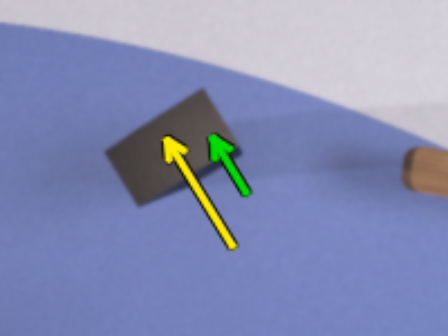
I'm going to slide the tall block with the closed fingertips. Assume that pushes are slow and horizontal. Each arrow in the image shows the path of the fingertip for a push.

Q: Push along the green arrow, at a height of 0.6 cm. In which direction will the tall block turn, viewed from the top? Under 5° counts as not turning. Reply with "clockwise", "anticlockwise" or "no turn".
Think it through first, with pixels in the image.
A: The push goes from [246, 192] to [213, 138].
In the image, it goes mostly up.
The center of mass is at [193, 152]. Projected to the push's height, it's at [204, 155].
The push's line passes right of the center of mass.
Pushing up, right of the center of mass, turns it counterclockwise.
Answer: anticlockwise
